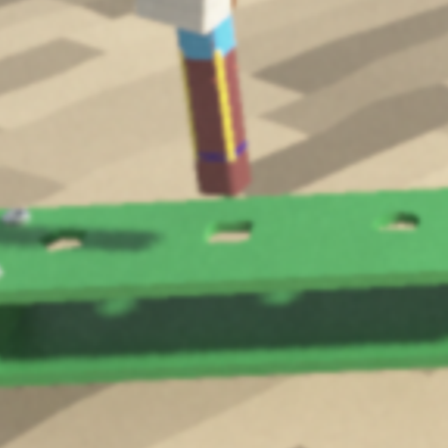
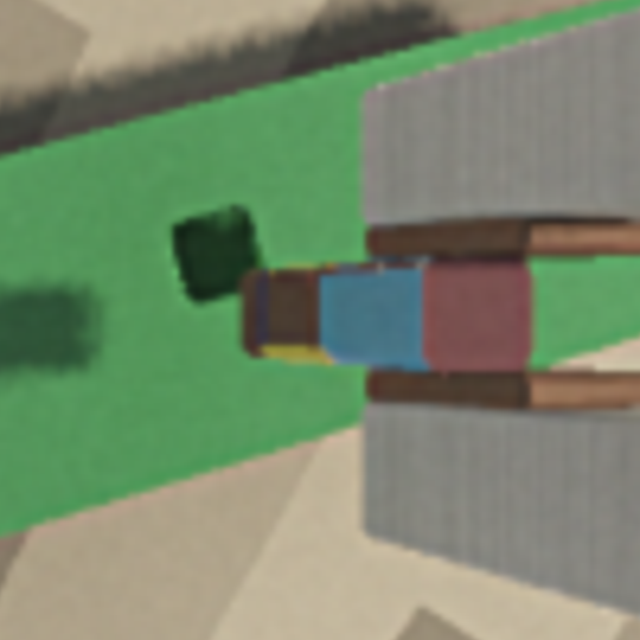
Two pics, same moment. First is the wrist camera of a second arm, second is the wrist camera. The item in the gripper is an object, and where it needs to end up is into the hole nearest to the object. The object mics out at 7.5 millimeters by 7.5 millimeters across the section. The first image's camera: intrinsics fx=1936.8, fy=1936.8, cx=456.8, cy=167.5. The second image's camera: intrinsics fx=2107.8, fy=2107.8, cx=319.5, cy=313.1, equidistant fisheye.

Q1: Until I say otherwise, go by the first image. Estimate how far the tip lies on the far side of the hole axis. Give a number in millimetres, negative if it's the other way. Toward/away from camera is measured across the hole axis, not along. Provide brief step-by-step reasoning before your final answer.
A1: The first image: tip at [225, 186], hole at [228, 230]
The second image: tip at [283, 313], hole at [217, 254]
Let g be the gap along the axis, d the offset away from the first image's camera, and s the offset to the right in the first image
s ≈ 0.4 mm
In the first image it looks 7.4 mm out along the axis: 0.9 g + 0.43 d = 7.4
In the second image it looks 5.6 mm across the axis (down is positive): -0.94 d - 0.35 s = 5.6
Solving: g = 11.1 mm, d = -6.1 mm
Answer: -6.1

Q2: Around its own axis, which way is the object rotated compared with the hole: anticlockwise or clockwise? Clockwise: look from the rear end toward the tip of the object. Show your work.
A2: Across its tip, its midline runs from [204, 185] to [245, 188]
Matched to the hole, that would run from [203, 187] to [247, 185]
So it's rolled about 16° clockwise
Answer: clockwise

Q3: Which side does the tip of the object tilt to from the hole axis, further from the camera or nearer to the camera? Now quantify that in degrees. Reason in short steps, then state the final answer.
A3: Tip at [225, 186]
20 mm back along its center line: [210, 76]
If it were straight, that would be at [210, 76]
The difference has a component of 0.0 px nearer to the camera
At about 2.18 px/mm, that's 0.0 / 2.18 = 0.0 mm
Its rear end leans asin(0.0 / 20) = 0° that way
Answer: 0 deg
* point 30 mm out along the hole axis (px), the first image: [207, 70]
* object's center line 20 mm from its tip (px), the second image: [351, 313]
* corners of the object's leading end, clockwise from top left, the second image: [240, 269], [325, 269], [325, 357], [240, 357]
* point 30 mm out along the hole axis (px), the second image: [307, 244]
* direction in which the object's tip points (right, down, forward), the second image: [-0.28, 0.00, 0.96]
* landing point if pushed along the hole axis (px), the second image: [251, 313]
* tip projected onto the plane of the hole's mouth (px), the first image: [232, 245]
